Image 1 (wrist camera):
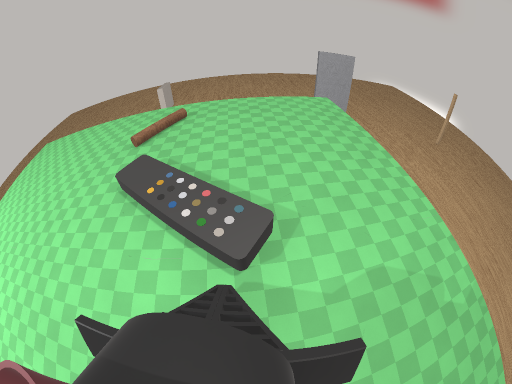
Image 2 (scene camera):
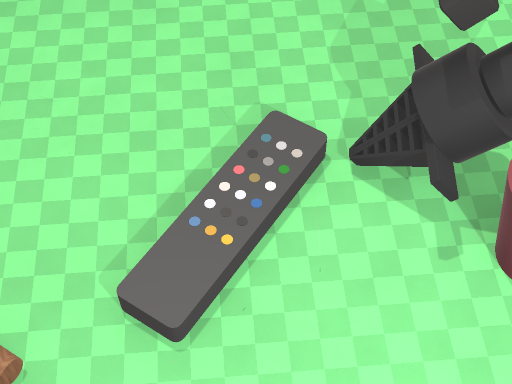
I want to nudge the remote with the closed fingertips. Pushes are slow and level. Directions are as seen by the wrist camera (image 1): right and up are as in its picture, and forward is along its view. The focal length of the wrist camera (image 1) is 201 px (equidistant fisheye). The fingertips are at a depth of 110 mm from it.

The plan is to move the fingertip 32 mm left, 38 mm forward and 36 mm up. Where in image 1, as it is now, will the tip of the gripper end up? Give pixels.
(190, 222)

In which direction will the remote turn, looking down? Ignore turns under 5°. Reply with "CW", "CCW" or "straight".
CCW

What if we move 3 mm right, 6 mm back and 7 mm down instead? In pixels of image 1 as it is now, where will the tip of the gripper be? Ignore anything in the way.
(229, 305)
